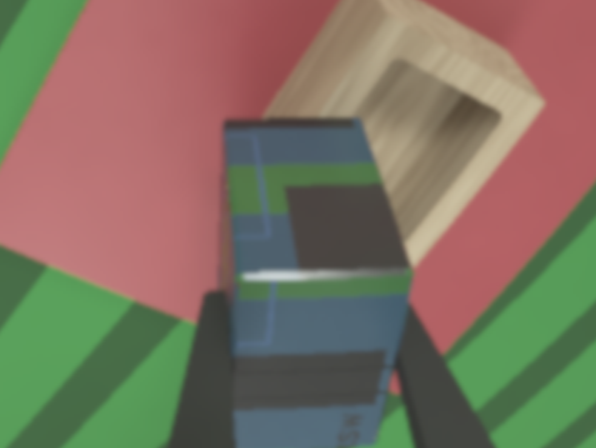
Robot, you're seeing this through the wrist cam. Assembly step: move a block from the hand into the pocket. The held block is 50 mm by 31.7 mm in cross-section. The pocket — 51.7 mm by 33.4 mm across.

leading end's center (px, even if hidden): (285, 206)
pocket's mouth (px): (389, 171)
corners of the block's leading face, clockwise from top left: (225, 119), (358, 117), (337, 280), (219, 283)
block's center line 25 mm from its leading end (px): (297, 274)
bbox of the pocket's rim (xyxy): [272, 54, 506, 270]
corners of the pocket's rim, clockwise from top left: (395, 54), (506, 114), (382, 270), (272, 224)
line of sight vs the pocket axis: 36.8°
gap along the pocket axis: 0.3 mm
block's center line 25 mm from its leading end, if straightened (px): (298, 274)
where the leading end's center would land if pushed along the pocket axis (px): (285, 205)

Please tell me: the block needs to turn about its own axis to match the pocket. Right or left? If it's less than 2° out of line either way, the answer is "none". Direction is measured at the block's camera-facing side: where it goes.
right

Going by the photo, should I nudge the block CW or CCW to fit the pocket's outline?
Nudge it 28.6° CW.

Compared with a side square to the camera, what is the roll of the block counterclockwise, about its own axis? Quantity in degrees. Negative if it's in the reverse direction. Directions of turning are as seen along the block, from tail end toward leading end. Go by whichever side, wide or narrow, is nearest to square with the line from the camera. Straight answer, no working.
-11.7

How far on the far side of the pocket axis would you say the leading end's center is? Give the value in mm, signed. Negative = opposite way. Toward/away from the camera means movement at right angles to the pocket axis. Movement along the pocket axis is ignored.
+1.1

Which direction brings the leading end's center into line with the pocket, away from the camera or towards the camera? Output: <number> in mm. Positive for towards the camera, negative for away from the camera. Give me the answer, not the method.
+1.1
